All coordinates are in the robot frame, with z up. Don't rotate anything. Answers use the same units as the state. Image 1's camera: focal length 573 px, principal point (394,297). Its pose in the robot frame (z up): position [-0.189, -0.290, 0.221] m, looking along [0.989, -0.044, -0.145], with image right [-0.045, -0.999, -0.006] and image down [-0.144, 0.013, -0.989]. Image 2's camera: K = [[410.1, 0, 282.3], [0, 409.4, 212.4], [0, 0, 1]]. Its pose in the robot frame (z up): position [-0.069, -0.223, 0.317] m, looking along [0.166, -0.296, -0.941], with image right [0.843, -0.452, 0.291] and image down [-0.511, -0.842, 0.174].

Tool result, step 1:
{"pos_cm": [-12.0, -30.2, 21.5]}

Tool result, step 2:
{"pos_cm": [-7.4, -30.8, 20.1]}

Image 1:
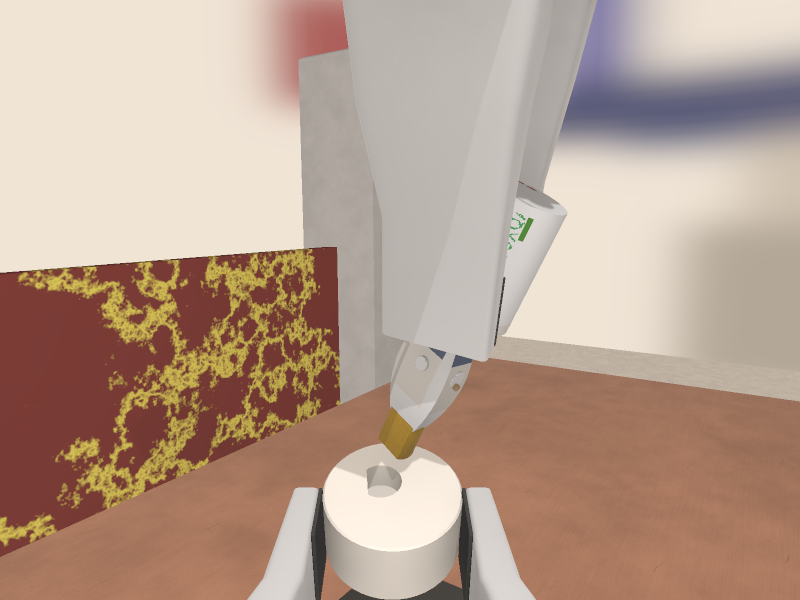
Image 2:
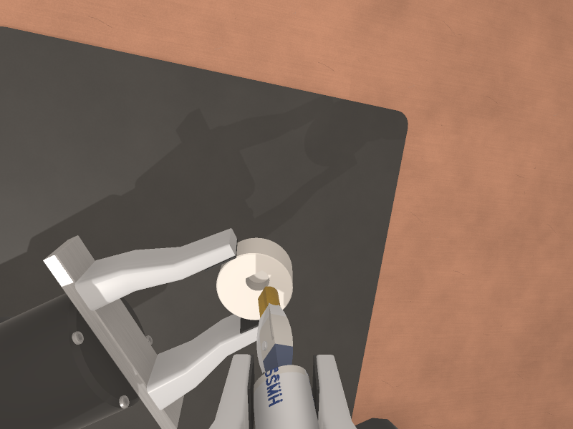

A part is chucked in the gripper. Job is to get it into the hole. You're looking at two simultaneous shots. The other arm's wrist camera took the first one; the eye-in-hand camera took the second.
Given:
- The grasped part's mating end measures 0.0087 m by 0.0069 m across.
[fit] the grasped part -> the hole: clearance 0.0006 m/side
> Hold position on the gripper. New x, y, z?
[-7.4, -30.8, 20.1]
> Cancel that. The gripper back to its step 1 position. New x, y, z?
[-12.0, -30.2, 21.5]
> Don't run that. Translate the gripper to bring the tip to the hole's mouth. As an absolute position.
[-7.4, -30.5, 19.3]
